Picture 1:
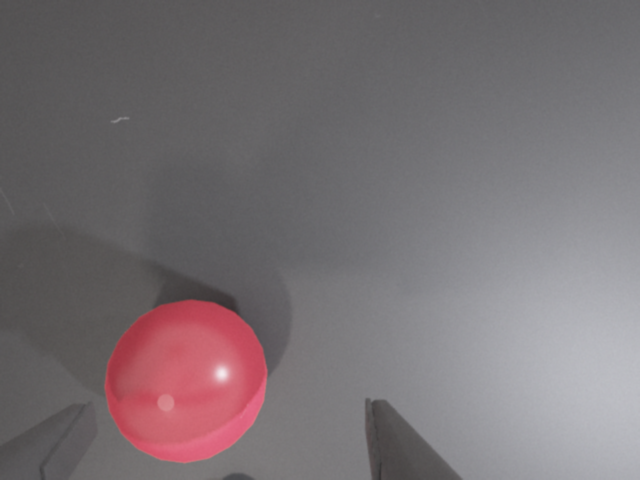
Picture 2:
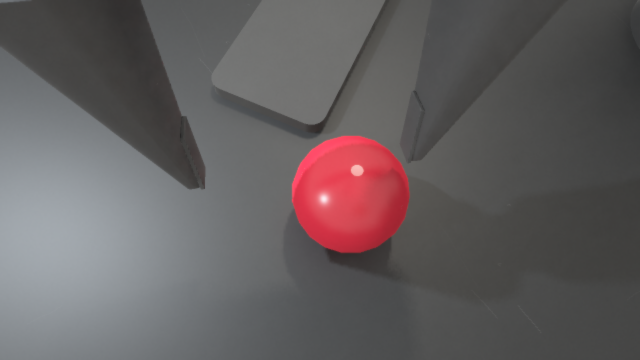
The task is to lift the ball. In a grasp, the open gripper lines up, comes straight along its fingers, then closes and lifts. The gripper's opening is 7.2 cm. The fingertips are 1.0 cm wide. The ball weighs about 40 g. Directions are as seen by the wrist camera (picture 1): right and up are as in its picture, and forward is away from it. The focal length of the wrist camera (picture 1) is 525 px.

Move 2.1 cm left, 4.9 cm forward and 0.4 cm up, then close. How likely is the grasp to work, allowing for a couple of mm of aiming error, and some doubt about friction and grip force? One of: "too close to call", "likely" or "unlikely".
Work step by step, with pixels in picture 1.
Open fingertips: (96, 359) and (296, 357)
Their height above the table: 0.8 cm
Way in: clear.
The fingers overlap it by 4.3 cm from their tips.
Width at the pads: 5.0 cm
Once gripped, the pads press on it head-on.
Weight: about 40 g
Center of mass: (188, 377)
The pads can hold that.
Answer: likely
